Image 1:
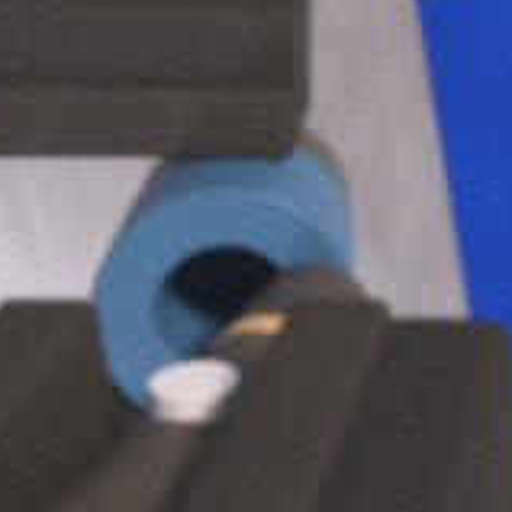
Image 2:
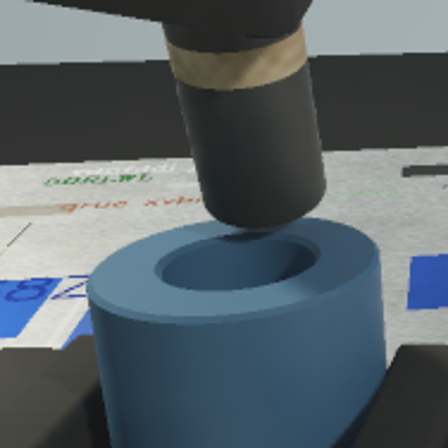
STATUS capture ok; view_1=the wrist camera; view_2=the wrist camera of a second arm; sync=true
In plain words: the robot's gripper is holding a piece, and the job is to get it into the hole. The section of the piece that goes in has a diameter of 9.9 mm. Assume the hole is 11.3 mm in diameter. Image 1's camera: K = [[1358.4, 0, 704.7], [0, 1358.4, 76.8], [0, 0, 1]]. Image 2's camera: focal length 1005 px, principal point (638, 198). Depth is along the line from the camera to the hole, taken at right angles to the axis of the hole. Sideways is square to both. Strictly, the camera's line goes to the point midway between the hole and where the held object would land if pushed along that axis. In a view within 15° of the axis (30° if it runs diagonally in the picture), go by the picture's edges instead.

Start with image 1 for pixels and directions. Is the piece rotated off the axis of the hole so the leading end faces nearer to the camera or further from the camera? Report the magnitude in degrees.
Nearer, 3°

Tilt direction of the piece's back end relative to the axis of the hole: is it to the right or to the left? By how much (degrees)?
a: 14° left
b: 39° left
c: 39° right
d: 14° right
a

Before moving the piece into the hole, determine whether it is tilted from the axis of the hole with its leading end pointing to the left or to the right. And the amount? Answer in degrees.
Right, 14°

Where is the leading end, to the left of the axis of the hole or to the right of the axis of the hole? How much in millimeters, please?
Right, 7 mm
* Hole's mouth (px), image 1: (225, 311)
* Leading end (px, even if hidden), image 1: (317, 316)
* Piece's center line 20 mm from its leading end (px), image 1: (240, 421)
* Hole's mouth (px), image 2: (239, 259)
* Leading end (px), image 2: (266, 196)
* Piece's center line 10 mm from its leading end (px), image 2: (246, 90)
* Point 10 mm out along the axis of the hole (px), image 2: (226, 135)
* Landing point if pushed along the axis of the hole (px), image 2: (269, 226)
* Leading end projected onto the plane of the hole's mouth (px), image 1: (317, 305)
